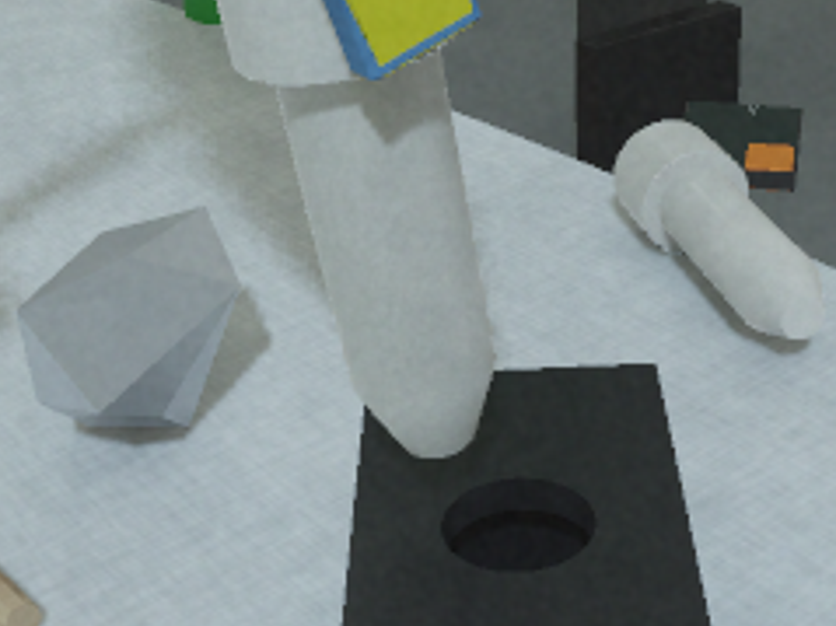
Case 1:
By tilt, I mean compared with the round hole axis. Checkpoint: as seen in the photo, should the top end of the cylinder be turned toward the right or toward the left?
right
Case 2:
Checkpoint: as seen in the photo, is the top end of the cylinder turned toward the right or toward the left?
left
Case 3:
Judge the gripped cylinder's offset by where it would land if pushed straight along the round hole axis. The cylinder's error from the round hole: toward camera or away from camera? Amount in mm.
Away from camera, 4 mm.
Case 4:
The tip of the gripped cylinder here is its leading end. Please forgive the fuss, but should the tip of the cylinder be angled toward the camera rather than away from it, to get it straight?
Yes
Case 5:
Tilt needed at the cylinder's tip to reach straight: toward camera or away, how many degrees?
Toward, 5°
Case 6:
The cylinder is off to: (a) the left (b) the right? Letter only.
a
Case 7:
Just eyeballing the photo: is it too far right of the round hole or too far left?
It's too far left.
